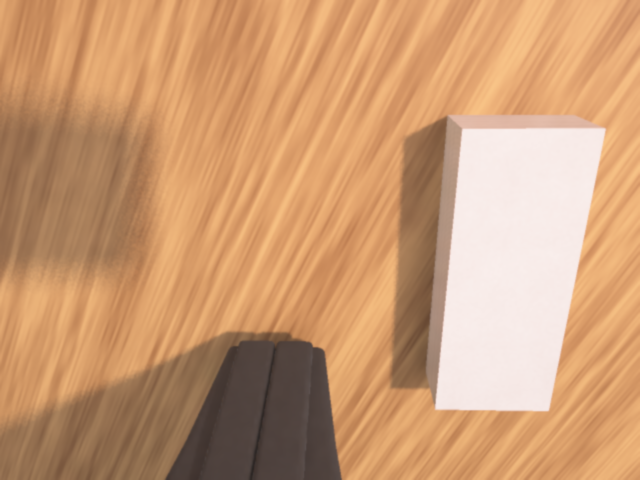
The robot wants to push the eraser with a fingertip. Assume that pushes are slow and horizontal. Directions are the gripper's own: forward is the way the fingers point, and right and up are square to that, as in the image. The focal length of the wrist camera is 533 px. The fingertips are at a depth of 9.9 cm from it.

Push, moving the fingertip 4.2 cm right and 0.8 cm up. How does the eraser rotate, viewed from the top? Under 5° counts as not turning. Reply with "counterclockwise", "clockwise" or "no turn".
counterclockwise

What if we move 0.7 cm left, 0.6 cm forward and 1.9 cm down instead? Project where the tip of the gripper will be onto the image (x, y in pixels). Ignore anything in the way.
(251, 439)

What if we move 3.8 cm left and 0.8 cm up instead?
(67, 344)

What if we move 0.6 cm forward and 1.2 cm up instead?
(278, 314)
